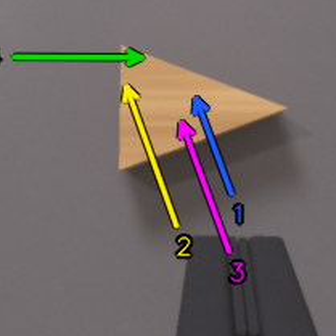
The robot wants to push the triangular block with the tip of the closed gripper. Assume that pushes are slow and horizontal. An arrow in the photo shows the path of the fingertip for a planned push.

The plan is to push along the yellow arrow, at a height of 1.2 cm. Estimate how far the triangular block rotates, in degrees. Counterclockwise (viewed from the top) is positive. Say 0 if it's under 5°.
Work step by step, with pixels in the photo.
The push goes from [176, 225] to [126, 86].
In the photo, it goes mostly up.
The center of mass is at [176, 109].
The push's line passes left of the center of mass.
Pushing up, left of the center of mass, turns it clockwise.
Answer: -59
